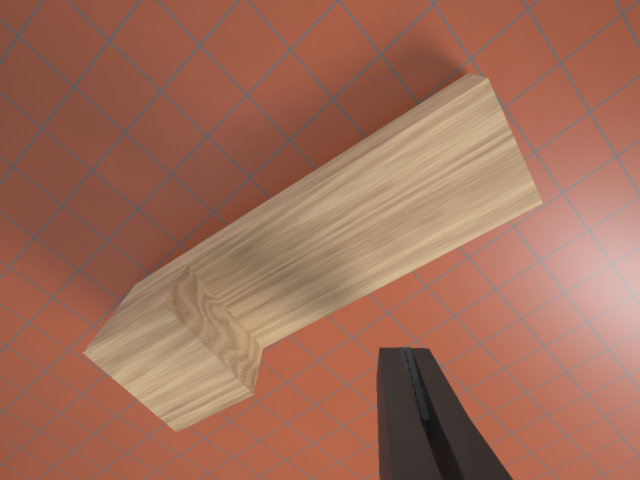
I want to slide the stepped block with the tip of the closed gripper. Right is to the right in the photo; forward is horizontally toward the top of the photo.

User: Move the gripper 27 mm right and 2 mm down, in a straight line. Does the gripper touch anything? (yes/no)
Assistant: no
